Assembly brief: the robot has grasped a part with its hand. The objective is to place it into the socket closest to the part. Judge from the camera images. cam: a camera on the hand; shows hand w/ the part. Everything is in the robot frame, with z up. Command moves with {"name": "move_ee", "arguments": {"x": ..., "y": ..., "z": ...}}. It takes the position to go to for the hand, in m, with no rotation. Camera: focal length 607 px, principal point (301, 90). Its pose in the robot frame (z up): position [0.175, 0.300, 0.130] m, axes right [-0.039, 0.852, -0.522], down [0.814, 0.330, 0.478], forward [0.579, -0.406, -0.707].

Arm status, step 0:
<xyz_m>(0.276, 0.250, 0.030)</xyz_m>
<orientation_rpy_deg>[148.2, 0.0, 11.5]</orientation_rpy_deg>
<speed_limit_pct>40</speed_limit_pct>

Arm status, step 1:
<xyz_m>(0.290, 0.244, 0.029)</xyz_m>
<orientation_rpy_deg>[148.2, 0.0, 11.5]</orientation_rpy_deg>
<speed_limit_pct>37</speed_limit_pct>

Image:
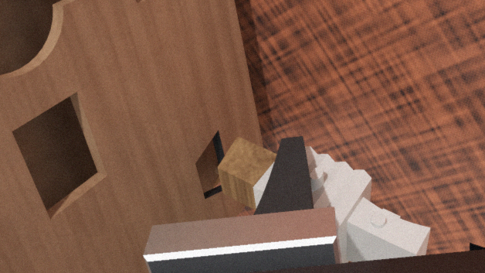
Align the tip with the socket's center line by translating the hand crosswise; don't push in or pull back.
{"name": "move_ee", "arguments": {"x": 0.292, "y": 0.244, "z": 0.029}}
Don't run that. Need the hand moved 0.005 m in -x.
{"name": "move_ee", "arguments": {"x": 0.285, "y": 0.244, "z": 0.029}}
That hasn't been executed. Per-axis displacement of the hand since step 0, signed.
(0.014, -0.006, -0.001)
